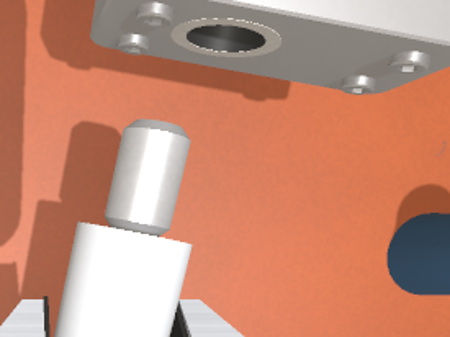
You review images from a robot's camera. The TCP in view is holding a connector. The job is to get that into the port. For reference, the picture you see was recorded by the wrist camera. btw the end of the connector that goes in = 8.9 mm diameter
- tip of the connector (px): [159, 124]
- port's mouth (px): [225, 38]
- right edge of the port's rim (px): [265, 42]
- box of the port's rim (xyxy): [186, 24, 265, 52]
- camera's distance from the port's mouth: 9.3 cm
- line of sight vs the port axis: 72°
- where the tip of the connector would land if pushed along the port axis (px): [173, 45]

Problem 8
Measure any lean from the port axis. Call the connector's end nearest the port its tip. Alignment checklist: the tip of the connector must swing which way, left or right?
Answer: left

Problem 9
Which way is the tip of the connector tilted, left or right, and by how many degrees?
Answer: Right, 3 degrees

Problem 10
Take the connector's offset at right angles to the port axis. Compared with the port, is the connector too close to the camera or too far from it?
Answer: Too far

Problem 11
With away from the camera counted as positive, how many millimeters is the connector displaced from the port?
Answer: 4.1 mm
